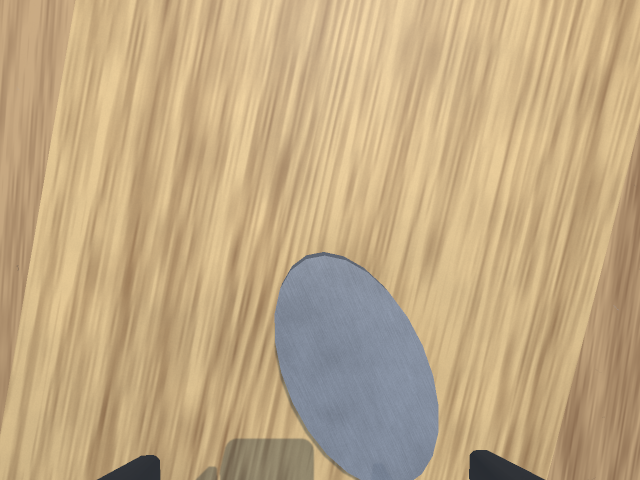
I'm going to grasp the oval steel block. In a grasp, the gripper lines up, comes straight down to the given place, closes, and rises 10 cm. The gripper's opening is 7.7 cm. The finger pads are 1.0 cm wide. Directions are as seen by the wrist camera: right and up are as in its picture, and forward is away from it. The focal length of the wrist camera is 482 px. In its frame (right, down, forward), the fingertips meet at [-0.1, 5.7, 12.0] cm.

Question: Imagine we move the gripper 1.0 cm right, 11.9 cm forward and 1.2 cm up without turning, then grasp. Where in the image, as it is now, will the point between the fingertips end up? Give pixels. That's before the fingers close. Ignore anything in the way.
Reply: [336, 331]

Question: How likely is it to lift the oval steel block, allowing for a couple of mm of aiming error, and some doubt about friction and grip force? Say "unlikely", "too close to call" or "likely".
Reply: unlikely

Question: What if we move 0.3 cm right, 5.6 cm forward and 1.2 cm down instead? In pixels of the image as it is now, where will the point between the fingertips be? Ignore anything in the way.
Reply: [324, 428]

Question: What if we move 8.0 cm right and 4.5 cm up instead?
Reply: [636, 287]

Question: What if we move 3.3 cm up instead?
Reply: [315, 336]

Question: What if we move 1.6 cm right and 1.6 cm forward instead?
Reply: [370, 442]

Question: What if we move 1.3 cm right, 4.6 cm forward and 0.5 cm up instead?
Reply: [353, 391]

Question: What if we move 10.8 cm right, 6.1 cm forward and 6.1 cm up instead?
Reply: [603, 230]

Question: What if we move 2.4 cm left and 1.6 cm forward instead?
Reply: [232, 443]
